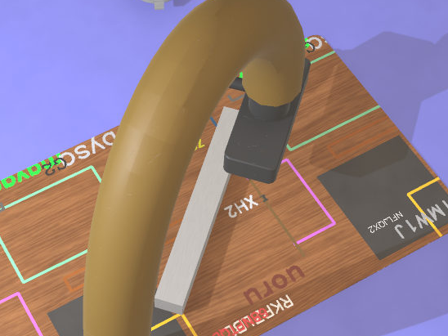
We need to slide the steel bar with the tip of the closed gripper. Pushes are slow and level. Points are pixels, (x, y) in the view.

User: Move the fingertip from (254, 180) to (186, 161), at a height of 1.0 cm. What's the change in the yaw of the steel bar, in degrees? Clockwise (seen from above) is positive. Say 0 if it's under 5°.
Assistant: -24
